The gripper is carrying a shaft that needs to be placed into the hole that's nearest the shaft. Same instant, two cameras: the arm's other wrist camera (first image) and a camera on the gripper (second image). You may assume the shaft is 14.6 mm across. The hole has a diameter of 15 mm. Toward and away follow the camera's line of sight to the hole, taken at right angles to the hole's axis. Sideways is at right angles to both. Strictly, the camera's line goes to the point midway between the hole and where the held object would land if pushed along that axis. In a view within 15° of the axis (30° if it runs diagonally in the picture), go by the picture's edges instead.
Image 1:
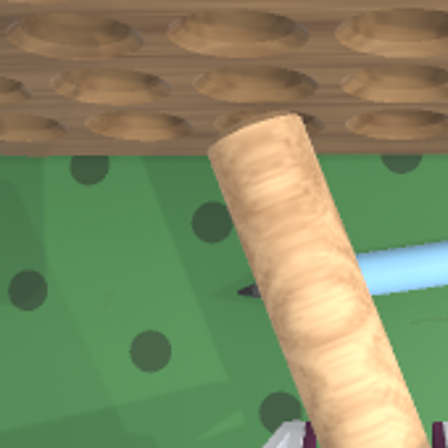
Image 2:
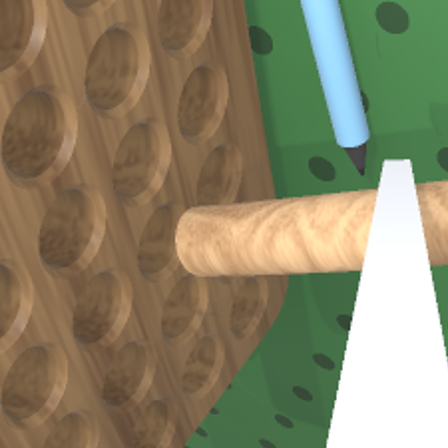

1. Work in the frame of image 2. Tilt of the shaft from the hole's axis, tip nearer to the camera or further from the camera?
Further
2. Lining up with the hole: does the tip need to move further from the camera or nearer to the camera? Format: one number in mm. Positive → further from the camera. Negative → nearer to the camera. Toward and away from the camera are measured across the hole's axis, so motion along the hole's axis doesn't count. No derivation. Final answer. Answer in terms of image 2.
-3
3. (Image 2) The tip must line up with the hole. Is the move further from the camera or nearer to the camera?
Nearer
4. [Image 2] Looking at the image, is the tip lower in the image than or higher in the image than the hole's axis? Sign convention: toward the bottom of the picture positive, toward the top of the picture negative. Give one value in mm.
-2
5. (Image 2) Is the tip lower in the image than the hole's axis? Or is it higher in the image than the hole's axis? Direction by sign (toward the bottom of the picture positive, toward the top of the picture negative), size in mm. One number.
-2
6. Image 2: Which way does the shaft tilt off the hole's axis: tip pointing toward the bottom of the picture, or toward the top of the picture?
Down
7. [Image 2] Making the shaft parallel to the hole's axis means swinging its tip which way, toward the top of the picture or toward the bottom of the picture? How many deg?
Up, 16 deg
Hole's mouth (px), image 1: (255, 85)
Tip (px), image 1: (250, 127)
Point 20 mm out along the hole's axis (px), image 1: (252, 222)
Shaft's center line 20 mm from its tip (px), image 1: (300, 254)
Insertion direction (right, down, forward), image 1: [0.00, -0.98, 0.21]
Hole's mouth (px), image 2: (165, 242)
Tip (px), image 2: (195, 241)
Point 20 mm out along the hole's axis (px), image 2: (246, 271)
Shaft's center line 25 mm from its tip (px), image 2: (291, 235)
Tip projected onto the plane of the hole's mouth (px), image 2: (175, 234)
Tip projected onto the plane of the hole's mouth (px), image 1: (251, 92)
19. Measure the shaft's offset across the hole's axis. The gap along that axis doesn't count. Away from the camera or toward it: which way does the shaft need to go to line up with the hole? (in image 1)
toward
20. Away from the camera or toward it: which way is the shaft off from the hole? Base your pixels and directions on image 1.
away
